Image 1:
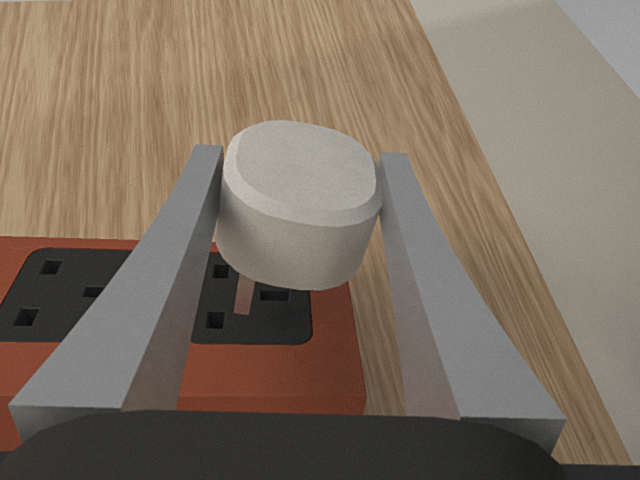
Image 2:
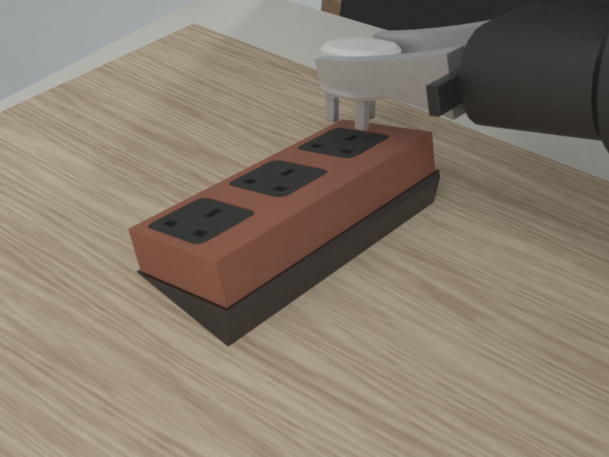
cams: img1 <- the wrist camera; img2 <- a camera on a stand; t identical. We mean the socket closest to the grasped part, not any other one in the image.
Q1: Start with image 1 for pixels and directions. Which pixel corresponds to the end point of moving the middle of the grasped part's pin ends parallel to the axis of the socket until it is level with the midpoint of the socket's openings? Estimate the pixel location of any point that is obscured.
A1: (277, 307)
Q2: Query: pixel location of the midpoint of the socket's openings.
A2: (250, 294)
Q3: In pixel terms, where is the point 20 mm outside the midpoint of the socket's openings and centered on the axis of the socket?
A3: (251, 240)
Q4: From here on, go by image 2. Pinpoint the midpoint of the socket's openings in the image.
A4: (343, 142)
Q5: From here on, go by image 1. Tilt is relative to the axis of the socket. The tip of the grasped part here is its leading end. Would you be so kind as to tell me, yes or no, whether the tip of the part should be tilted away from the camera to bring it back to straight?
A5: No
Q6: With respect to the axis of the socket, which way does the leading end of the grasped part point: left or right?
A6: Left
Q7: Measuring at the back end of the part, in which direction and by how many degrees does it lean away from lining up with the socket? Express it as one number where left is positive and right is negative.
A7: -6.9°
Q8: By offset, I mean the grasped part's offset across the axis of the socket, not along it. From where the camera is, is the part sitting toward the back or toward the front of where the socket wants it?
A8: front
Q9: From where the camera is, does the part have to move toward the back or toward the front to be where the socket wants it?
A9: back
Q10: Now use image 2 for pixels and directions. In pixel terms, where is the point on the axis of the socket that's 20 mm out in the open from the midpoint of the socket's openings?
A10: (338, 107)
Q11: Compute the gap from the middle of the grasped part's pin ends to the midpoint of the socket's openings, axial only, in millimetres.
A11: 9.7
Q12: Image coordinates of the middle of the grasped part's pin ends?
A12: (358, 121)
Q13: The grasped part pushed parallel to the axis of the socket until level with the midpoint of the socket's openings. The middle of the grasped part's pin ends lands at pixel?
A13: (360, 138)
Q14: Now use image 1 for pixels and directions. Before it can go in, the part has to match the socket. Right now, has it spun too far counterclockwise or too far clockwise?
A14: clockwise
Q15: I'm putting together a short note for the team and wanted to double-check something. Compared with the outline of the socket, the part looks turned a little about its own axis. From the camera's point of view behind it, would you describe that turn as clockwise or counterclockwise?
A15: Clockwise
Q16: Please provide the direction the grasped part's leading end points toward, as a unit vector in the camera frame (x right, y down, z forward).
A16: [-0.21, 0.74, 0.64]
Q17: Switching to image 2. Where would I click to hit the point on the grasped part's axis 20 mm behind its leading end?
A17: (359, 85)
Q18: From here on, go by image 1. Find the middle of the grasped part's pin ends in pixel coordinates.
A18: (279, 282)
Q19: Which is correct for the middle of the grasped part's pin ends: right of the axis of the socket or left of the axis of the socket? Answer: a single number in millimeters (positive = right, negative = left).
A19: 8.3
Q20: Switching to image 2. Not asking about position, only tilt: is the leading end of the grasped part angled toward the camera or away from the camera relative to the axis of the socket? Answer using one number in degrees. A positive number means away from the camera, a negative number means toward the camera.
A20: -1.2
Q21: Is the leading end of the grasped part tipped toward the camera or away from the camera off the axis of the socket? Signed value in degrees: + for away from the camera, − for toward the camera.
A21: -1.2
